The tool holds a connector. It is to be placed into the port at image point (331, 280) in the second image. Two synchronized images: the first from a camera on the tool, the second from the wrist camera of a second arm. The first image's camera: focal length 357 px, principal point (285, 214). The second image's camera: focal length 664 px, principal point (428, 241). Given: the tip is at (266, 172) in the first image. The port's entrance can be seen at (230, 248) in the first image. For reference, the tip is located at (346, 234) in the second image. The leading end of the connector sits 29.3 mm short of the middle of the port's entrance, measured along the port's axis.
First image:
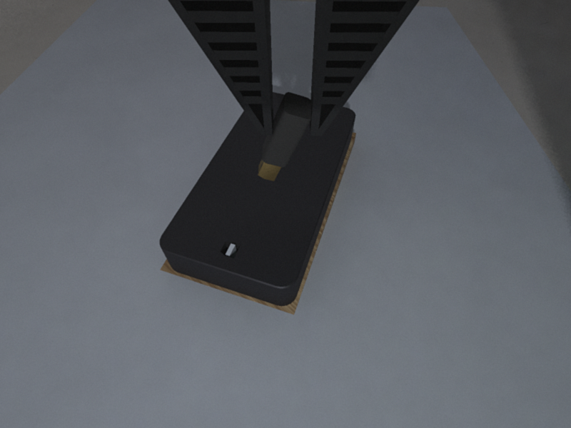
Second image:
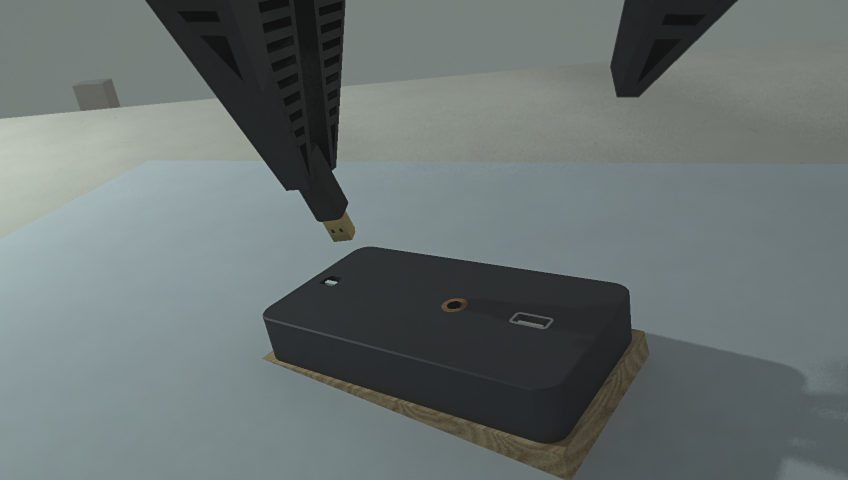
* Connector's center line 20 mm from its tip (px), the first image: (280, 142)
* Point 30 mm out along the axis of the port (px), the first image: (220, 210)
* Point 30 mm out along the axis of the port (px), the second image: (315, 217)
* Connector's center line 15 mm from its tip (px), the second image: (329, 206)
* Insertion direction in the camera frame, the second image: [0.17, 0.90, 0.40]
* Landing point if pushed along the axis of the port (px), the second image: (361, 300)
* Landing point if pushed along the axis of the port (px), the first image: (268, 212)
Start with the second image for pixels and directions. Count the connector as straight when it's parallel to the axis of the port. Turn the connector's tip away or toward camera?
toward
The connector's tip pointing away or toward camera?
away
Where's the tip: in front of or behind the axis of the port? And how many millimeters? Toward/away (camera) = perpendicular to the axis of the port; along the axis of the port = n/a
In front, 26 mm
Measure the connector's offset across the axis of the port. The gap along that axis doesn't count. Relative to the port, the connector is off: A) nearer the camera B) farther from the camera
A
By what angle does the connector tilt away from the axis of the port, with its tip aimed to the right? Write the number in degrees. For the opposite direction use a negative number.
13
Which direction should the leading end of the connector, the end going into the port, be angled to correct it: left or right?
left
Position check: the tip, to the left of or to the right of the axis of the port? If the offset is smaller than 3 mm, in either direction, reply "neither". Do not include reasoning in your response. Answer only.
Right
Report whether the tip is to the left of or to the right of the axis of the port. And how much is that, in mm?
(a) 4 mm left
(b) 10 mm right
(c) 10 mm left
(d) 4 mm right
b
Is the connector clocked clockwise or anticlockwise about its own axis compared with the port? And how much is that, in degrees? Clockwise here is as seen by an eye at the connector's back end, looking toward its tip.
Anticlockwise, 18°
